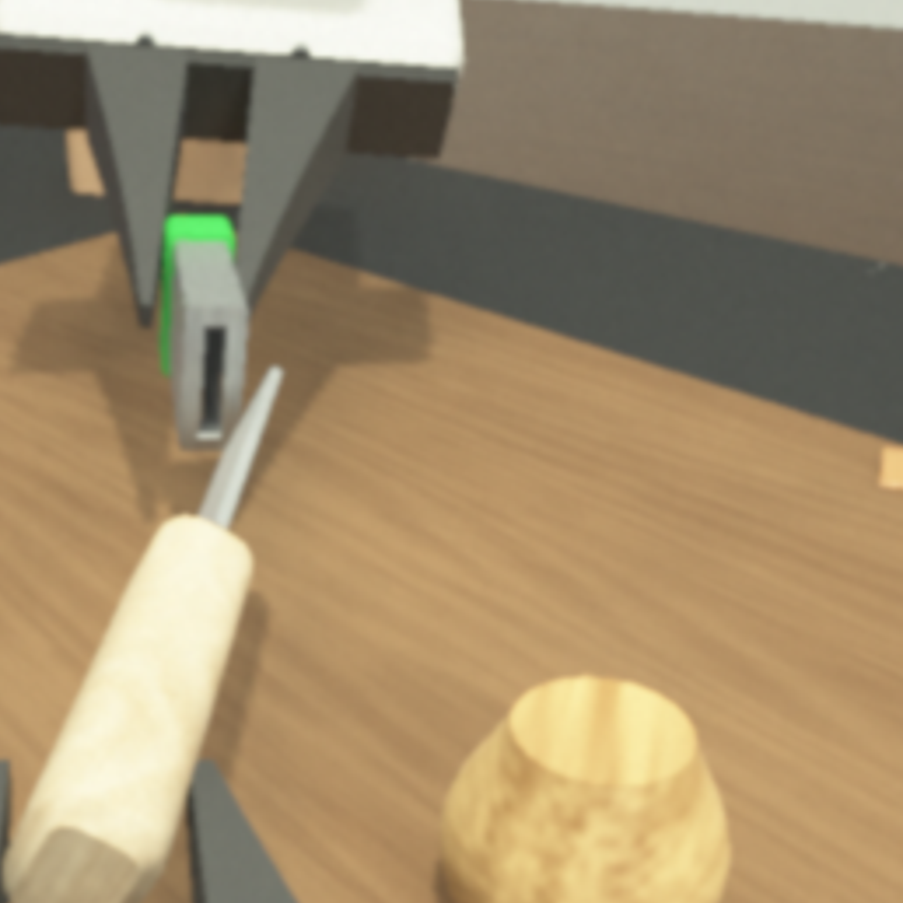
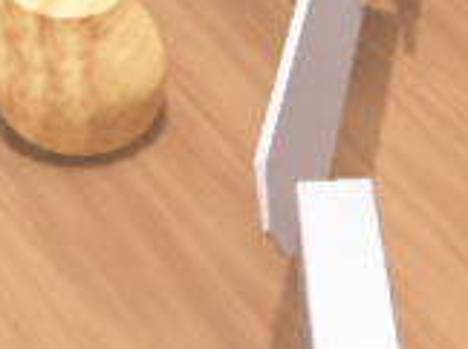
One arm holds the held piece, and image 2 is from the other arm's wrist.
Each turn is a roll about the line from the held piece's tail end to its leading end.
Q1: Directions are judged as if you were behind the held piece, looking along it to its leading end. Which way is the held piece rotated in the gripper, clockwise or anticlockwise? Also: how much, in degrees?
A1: 24° clockwise
